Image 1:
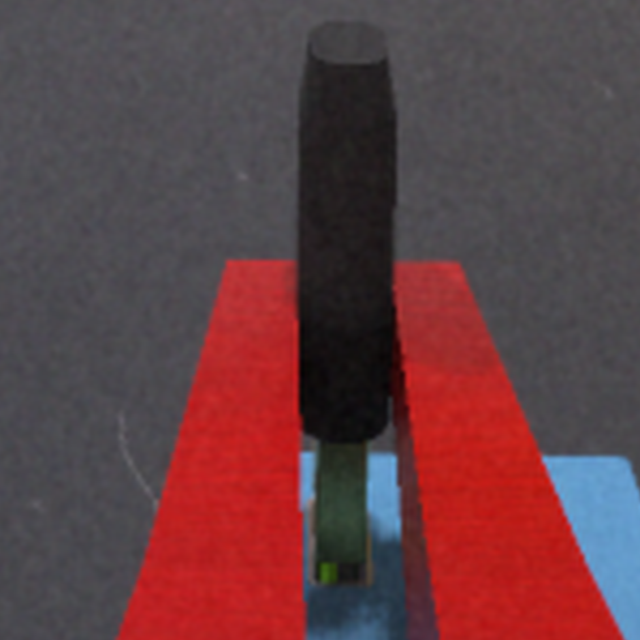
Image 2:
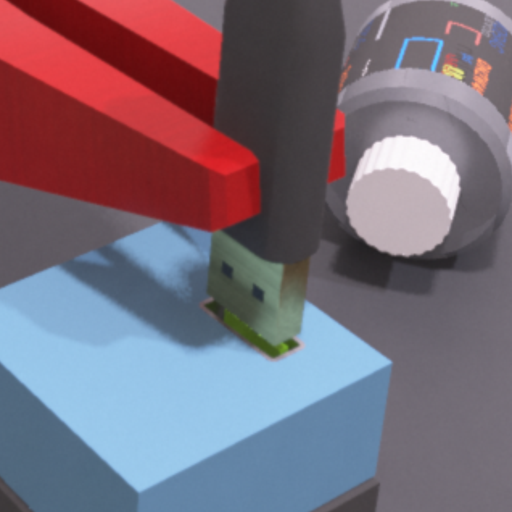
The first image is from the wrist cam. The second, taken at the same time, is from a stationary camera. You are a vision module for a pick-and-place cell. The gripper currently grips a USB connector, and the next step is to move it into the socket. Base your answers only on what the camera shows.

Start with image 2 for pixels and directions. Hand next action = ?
It's lined up and straight, so push it straight in.
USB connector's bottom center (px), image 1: [338, 524]
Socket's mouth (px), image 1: [338, 540]
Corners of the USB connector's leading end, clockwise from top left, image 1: [312, 485], [359, 486], [366, 565], [314, 564]
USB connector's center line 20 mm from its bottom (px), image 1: [342, 319]
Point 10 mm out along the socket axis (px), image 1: [340, 439]
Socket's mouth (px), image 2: [251, 325]
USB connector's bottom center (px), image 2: [252, 313]
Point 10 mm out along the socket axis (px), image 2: [258, 256]
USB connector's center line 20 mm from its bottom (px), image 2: [267, 173]
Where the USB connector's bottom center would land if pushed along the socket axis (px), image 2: [251, 324]
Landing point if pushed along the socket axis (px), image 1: [337, 540]
